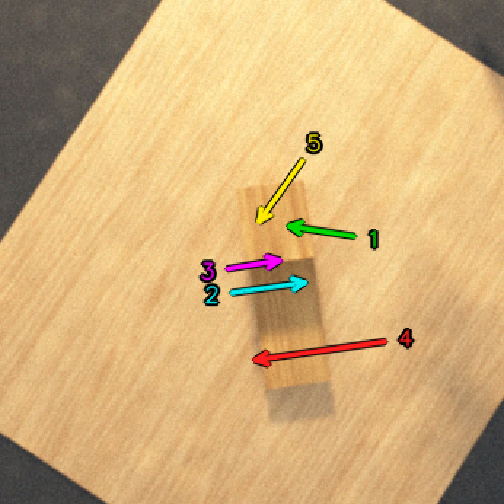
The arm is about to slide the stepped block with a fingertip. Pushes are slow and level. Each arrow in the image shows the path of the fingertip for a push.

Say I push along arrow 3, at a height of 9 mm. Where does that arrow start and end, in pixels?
From (227, 268) to (279, 260)

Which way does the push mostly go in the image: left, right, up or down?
right

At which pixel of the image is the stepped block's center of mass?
(281, 259)

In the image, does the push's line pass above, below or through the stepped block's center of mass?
Through it

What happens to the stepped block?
It slides along with almost no turn.
